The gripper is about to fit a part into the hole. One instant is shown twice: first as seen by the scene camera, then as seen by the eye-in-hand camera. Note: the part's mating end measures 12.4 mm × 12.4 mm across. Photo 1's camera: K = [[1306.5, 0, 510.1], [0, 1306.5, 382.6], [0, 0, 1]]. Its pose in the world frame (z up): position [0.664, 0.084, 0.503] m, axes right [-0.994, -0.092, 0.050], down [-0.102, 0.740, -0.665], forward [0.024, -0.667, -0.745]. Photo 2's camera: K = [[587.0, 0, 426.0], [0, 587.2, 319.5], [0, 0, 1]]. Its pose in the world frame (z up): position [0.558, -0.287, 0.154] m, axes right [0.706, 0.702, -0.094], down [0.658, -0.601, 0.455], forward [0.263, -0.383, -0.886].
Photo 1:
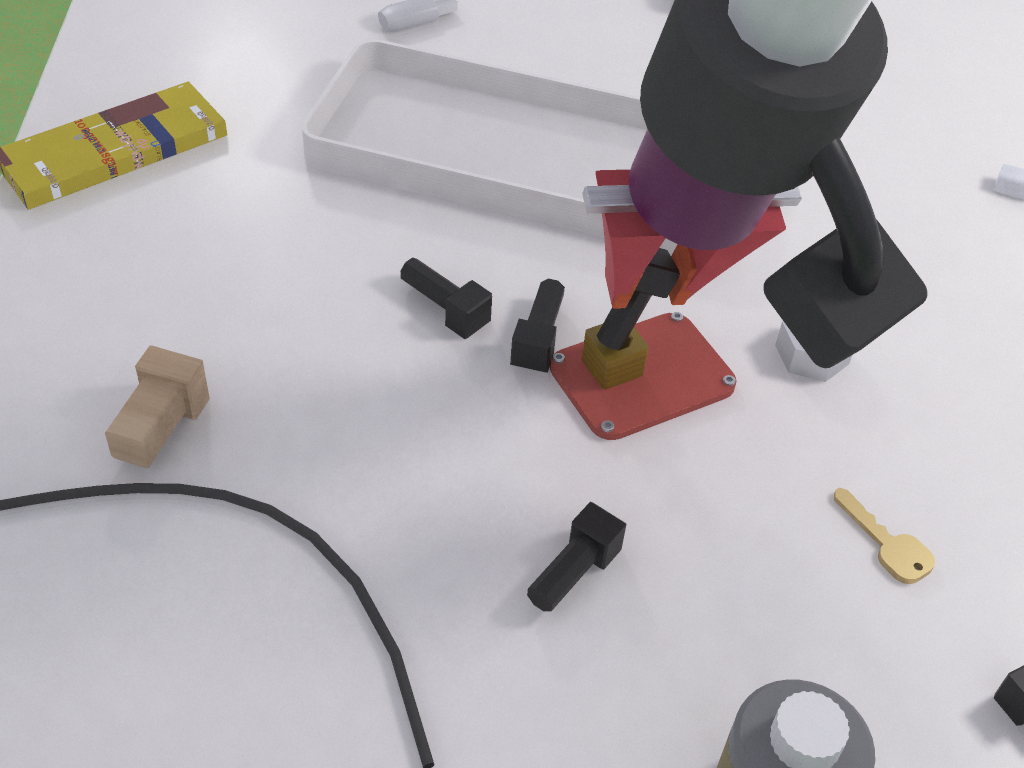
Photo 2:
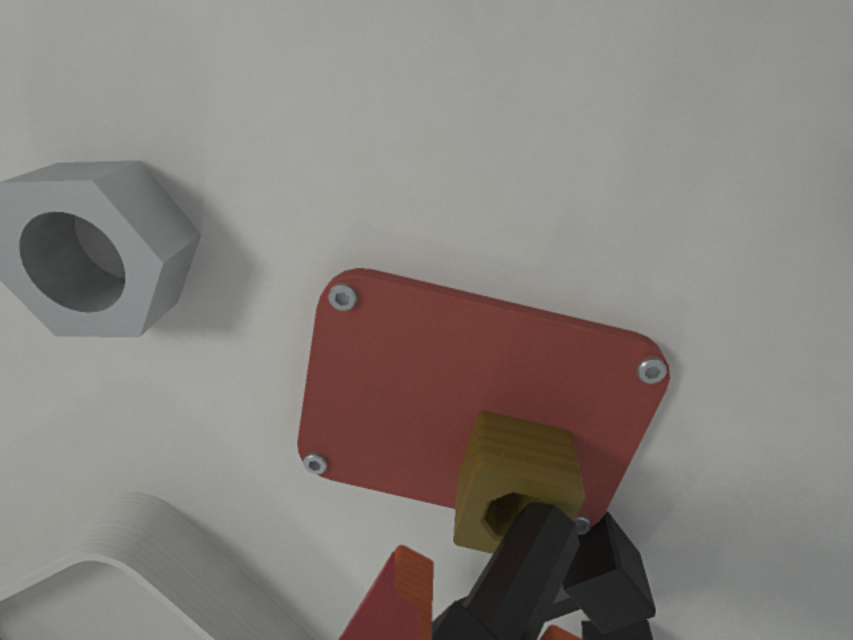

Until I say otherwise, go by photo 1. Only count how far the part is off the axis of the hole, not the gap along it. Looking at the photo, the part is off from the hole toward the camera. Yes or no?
Yes
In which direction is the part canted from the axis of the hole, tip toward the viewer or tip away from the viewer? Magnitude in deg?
toward, 17.0°
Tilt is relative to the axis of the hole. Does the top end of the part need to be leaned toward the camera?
Yes
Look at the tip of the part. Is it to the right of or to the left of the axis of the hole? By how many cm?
left, 0.32 cm
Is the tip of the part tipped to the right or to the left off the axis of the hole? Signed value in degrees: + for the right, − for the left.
-18.2
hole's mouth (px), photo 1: (616, 338)
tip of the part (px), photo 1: (609, 341)
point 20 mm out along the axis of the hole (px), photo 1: (621, 308)
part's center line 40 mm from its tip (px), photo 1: (648, 272)
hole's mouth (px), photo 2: (516, 519)
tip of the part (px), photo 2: (547, 529)
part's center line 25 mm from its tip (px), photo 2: (498, 622)
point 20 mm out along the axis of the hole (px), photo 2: (521, 604)
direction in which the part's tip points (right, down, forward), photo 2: [0.50, -0.35, 0.79]
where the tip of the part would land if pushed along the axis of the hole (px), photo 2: (546, 518)
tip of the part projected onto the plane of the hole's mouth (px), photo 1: (608, 345)
